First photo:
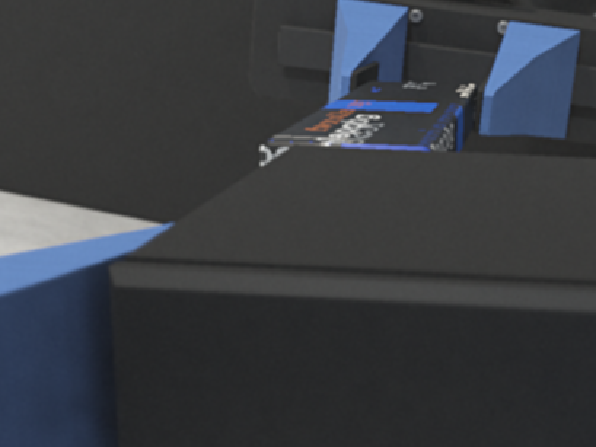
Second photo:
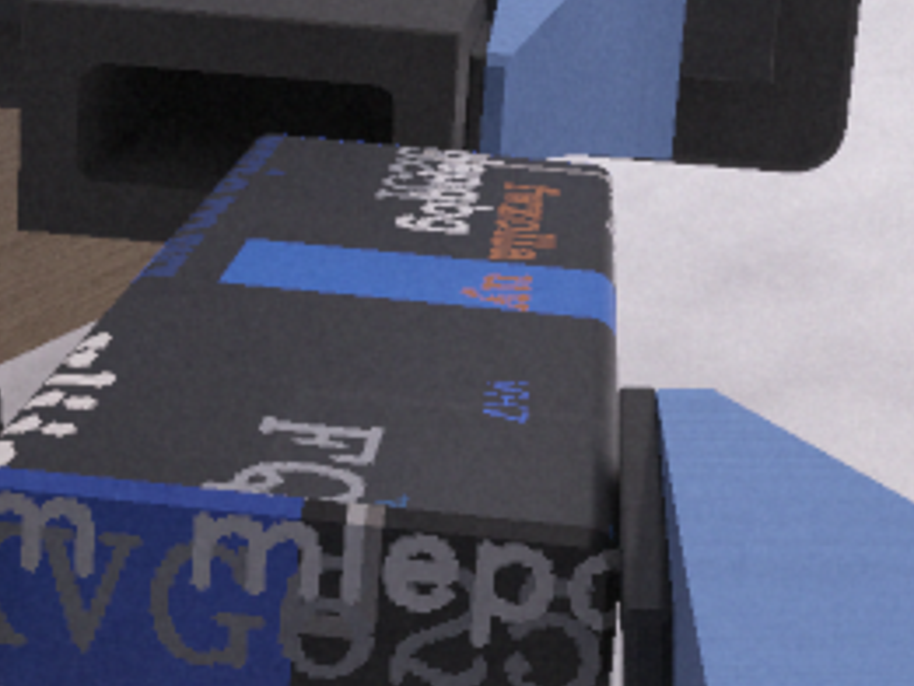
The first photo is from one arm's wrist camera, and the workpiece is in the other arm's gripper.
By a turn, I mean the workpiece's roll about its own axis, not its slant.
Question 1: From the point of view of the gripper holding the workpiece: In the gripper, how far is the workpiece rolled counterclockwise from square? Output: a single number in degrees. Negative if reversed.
-6
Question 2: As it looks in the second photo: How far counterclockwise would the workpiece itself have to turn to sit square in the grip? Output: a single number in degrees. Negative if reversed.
6
